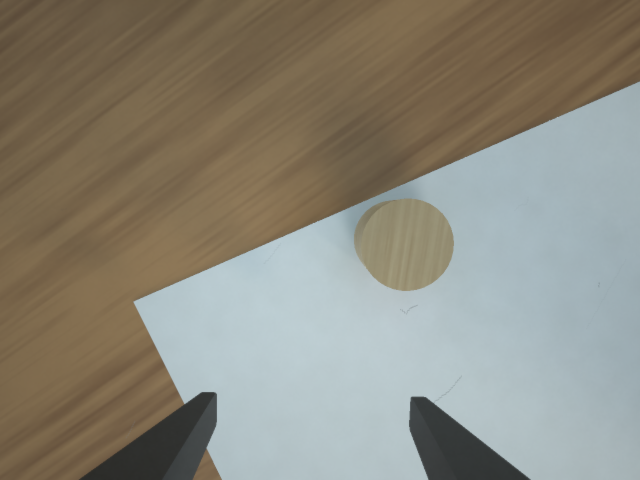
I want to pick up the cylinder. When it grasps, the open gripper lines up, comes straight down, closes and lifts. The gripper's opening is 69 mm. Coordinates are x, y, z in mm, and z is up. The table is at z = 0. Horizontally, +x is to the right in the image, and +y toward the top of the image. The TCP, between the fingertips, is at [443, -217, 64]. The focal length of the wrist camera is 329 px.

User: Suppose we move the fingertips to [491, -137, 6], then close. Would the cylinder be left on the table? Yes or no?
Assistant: Yes

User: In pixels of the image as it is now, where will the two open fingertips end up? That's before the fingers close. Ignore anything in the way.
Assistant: [340, 190] and [474, 194]

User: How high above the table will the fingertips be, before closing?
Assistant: 6 mm

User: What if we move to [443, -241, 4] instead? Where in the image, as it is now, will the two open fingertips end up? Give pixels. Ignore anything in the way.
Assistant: [251, 381] and [377, 384]

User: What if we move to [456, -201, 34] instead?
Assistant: [265, 330] and [420, 334]
